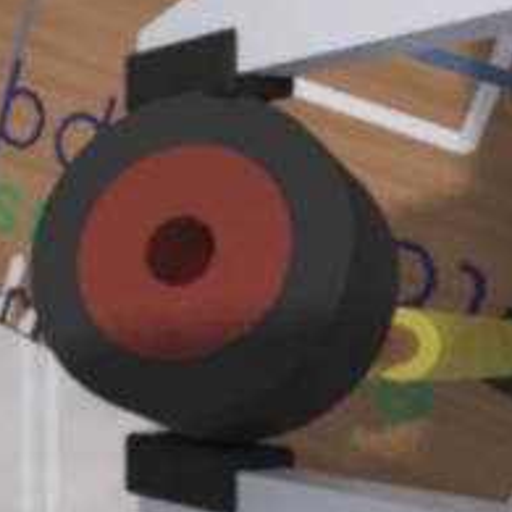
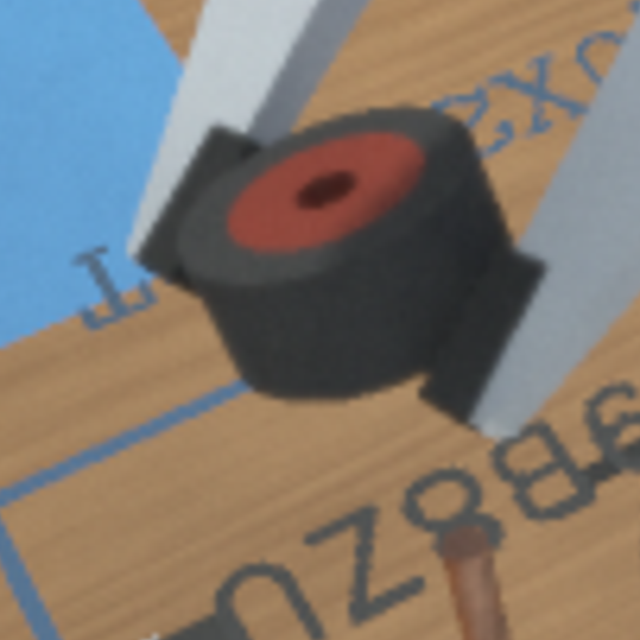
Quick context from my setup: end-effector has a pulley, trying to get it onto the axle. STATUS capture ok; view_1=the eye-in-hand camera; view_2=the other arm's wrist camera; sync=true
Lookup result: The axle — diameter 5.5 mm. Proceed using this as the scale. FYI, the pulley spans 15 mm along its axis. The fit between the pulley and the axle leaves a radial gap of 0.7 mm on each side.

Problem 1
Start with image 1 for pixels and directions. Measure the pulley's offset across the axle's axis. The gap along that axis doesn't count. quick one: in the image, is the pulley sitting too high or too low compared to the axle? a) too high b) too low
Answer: a
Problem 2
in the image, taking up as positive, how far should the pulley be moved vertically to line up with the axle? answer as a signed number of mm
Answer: -4.8 mm
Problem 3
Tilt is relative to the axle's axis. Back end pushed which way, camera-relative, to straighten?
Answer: Toward the camera.
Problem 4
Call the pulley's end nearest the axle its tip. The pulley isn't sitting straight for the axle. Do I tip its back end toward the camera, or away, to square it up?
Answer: Toward
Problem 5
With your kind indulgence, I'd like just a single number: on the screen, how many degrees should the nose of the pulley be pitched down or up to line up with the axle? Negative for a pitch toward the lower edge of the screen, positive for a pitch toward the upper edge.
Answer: +12°
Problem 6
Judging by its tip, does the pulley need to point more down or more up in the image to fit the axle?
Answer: up
